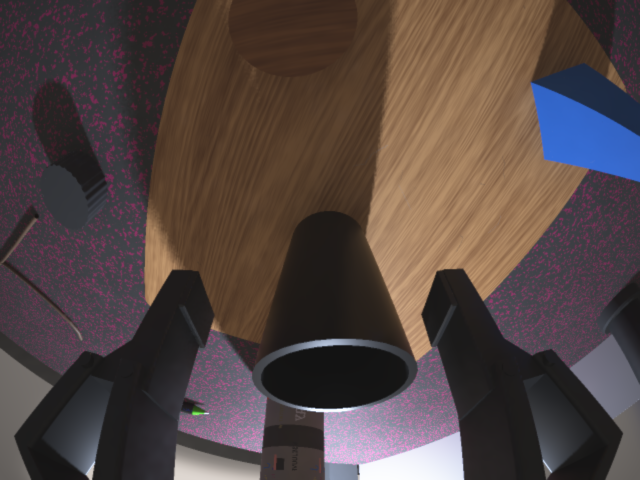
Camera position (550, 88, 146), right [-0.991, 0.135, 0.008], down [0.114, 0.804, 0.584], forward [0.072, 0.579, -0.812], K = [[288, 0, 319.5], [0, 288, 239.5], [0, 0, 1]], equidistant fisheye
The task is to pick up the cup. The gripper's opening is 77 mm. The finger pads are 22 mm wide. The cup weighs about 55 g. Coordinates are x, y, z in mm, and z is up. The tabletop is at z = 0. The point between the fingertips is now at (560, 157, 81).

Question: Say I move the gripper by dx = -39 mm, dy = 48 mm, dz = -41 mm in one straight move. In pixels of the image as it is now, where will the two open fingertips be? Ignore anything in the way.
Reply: (330, 294) and (461, 289)

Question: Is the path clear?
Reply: No

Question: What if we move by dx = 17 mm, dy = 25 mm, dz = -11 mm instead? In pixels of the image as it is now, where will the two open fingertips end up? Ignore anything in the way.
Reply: (202, 316) and (376, 319)

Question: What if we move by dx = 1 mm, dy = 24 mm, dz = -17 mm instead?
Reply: (236, 304) and (409, 302)

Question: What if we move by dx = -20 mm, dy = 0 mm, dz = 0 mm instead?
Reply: (261, 290) and (478, 284)

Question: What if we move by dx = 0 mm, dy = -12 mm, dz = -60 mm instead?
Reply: (235, 186) and (392, 186)
